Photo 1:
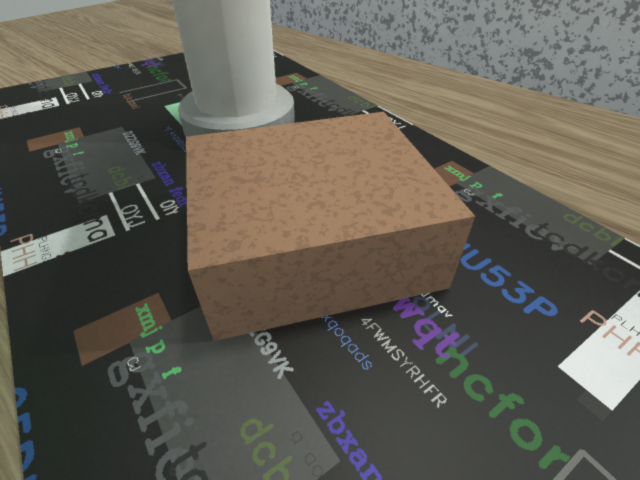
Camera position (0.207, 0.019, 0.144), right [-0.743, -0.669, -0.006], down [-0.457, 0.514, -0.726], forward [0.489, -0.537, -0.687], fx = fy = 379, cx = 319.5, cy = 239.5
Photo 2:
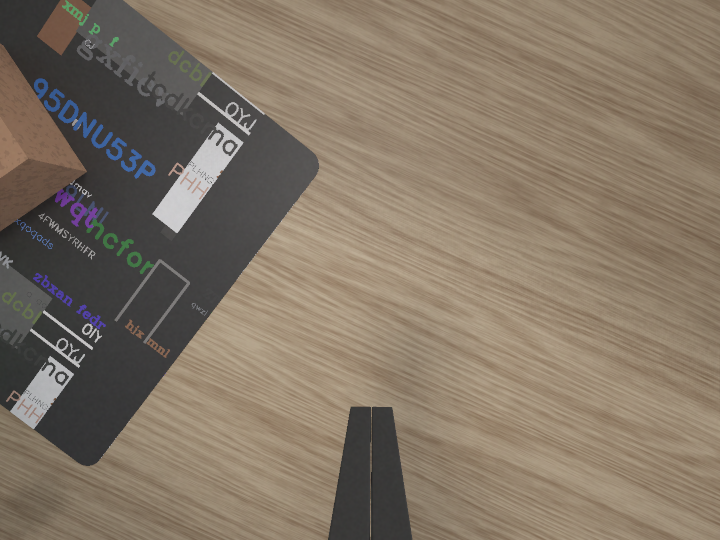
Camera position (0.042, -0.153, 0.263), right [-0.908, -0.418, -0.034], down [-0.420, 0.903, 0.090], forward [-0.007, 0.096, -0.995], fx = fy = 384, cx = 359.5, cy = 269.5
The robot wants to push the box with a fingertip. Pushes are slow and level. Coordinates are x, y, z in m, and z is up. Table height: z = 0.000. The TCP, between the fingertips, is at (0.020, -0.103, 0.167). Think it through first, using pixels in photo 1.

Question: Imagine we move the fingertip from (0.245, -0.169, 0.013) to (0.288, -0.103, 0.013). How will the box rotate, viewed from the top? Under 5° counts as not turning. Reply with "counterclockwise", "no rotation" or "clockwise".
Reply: Center of mass: (311, 208)
Path: (498, 205) to (362, 231)
Looking along the push, its line passes 0.013 m left of the center of mass.
Pushing on the left turns it clockwise.
Answer: clockwise
